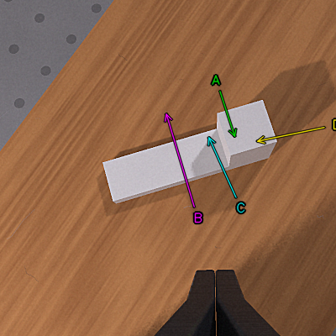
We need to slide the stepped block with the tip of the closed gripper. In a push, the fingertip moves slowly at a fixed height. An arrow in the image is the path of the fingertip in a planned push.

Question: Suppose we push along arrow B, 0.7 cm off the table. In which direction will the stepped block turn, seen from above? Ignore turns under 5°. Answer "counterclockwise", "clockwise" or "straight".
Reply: clockwise
